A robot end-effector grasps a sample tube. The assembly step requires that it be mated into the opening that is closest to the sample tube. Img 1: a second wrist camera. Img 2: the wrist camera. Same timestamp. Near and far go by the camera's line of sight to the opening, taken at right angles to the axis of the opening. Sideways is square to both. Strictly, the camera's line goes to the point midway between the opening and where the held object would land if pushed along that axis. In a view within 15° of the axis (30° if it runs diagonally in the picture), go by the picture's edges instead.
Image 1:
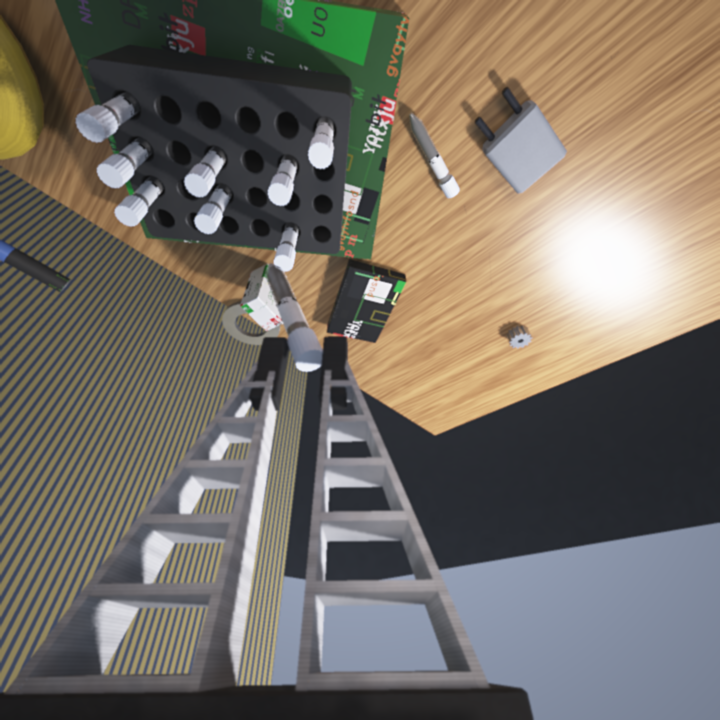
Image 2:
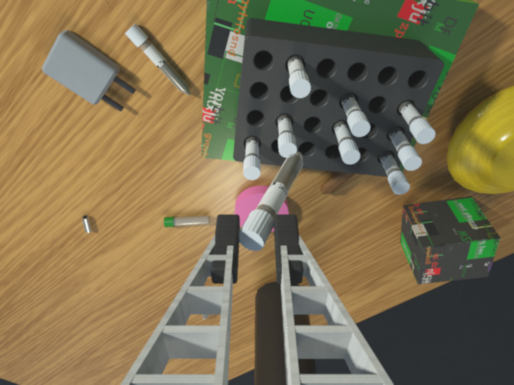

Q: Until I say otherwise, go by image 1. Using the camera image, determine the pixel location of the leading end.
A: (270, 265)
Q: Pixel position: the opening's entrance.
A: (289, 201)
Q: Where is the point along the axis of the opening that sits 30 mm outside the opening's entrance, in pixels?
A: (282, 228)
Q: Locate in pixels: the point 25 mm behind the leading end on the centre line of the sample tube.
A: (285, 299)
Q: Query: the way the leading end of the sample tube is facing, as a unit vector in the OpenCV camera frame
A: [-0.38, -0.70, 0.61]
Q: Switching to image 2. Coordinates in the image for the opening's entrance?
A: (289, 94)
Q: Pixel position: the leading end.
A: (299, 153)
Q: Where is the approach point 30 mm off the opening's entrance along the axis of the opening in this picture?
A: (293, 118)
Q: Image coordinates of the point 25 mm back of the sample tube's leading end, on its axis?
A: (282, 184)
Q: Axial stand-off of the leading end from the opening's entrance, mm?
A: 63.4 mm
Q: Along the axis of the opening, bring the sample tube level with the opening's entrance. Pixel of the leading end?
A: (289, 96)
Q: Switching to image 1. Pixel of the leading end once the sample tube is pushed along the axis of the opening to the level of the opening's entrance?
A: (289, 199)
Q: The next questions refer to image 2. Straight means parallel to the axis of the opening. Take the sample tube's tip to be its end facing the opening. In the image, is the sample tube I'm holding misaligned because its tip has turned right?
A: Yes
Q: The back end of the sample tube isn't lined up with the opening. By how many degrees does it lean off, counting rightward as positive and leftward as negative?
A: -21°
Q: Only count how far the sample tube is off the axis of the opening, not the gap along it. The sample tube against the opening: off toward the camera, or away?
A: away
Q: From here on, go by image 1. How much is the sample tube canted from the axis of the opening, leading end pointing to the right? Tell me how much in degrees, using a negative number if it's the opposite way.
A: -20
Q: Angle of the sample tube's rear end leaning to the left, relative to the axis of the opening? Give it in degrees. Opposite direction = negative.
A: -20
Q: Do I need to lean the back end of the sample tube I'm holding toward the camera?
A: No.
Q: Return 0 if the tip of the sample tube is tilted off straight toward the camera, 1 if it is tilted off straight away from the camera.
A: 1
